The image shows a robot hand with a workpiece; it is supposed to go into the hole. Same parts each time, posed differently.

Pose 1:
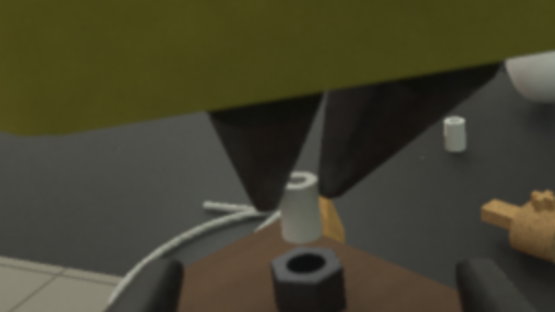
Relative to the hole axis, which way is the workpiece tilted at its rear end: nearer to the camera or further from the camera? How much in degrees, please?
0°

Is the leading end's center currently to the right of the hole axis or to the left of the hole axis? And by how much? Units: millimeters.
0 mm

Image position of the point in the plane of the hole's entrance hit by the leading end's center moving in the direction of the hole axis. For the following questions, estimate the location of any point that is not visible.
[305, 263]

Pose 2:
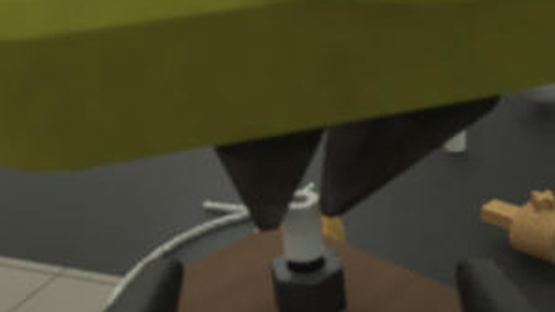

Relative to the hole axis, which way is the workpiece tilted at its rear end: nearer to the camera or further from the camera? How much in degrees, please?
0°

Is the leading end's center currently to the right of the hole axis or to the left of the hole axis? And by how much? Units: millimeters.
0 mm

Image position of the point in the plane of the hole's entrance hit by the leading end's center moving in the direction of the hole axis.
[306, 263]

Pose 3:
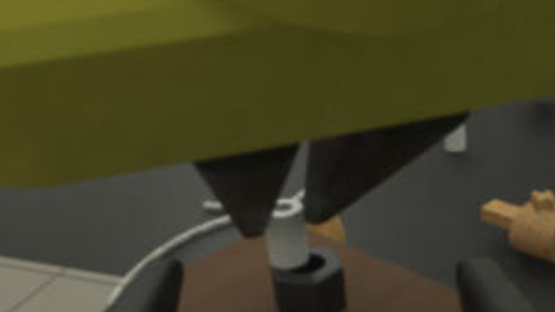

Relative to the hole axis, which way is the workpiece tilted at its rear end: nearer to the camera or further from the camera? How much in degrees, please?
0°

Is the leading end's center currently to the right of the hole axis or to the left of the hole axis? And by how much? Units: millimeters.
4 mm left

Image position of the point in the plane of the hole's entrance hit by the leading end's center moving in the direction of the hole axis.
[289, 258]

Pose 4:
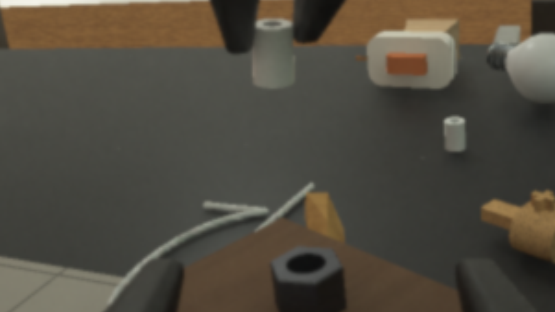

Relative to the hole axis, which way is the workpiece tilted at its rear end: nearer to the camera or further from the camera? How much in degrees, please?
2° nearer

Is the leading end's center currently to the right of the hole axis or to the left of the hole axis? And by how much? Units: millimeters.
3 mm left

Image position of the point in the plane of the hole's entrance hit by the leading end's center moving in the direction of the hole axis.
[292, 243]

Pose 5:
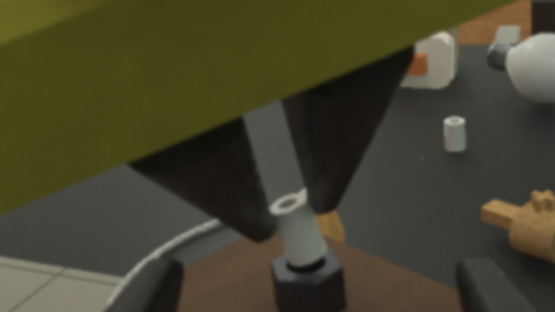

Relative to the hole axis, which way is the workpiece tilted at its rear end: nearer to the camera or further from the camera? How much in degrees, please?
2° further

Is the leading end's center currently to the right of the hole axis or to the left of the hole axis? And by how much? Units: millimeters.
1 mm right

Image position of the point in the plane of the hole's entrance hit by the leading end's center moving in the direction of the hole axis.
[309, 269]

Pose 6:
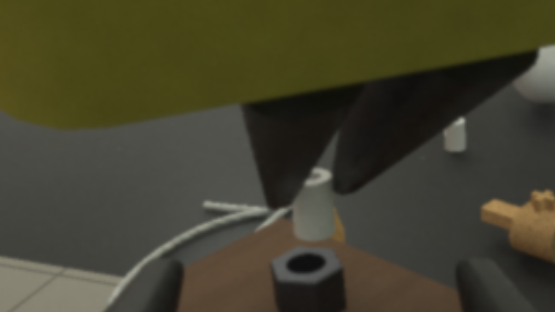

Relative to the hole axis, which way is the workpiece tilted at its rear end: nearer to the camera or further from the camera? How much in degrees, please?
1° further

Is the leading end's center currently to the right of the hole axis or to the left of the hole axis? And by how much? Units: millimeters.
3 mm right

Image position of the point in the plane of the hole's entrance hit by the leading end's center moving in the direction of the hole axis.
[318, 269]

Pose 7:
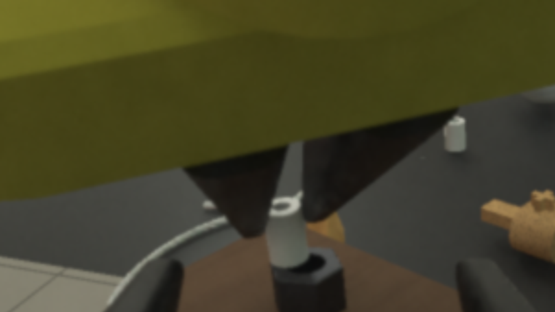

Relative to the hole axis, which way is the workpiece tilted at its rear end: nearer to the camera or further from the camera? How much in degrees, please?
0°

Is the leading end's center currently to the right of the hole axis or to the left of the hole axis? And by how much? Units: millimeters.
4 mm left

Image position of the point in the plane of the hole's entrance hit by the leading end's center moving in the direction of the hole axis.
[289, 257]
